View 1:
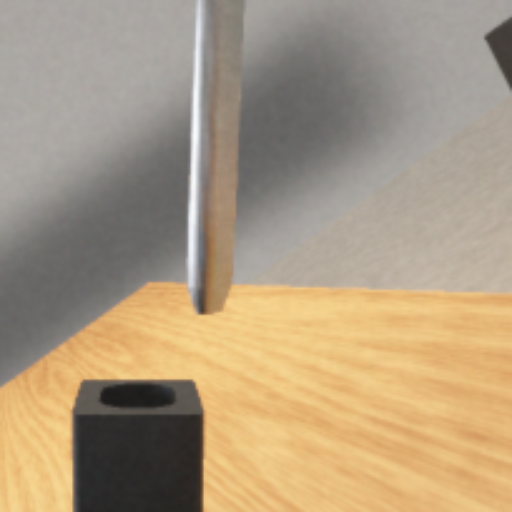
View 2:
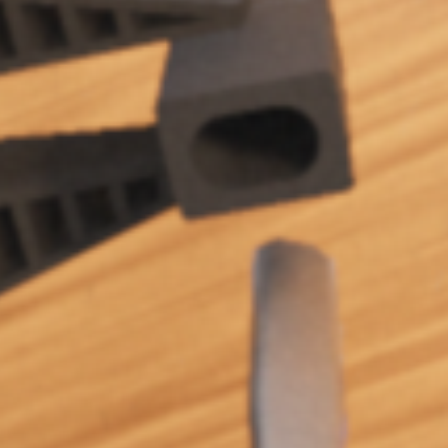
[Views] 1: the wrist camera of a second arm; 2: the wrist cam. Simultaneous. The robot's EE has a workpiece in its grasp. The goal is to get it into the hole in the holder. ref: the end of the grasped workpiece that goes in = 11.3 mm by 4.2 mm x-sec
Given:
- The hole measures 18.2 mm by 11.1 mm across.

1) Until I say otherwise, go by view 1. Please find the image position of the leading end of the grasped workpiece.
x=209, y=312
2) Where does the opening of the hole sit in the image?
x=138, y=395
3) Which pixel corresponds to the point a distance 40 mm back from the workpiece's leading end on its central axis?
x=219, y=19
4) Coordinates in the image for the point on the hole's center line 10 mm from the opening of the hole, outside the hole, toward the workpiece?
x=138, y=327
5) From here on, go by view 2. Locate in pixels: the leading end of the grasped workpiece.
x=294, y=249
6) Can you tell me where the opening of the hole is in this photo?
x=255, y=147
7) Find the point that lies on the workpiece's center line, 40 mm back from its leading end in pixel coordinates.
x=296, y=411
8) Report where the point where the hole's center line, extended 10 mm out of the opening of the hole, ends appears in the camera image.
x=253, y=176
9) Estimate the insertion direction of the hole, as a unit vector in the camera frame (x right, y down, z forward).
[-0.01, -0.46, 0.89]
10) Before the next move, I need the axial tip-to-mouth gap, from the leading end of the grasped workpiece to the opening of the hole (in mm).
12 mm
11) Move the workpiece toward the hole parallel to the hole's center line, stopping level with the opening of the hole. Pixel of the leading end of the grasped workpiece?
x=294, y=212
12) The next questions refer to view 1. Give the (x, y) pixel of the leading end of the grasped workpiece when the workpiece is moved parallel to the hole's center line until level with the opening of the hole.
x=207, y=390
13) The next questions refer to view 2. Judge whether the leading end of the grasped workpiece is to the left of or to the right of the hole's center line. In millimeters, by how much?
Right, 6 mm
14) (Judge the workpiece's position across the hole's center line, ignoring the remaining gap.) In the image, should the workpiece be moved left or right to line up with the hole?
Left
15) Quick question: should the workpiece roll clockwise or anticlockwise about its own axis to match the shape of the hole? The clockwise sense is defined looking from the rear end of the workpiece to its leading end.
Anticlockwise
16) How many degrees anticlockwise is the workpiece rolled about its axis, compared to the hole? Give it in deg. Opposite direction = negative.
-24.9
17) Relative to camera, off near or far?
Far
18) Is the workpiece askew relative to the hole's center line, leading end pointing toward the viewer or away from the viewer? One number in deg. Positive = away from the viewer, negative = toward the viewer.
-0.9
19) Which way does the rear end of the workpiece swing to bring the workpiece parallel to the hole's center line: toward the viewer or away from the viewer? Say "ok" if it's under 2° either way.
ok
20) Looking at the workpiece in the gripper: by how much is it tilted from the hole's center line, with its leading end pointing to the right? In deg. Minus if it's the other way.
-0.3
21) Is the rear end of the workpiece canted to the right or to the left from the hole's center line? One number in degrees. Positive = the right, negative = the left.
0.3
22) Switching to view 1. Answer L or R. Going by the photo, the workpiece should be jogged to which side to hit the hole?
L
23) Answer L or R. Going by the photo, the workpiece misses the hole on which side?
R
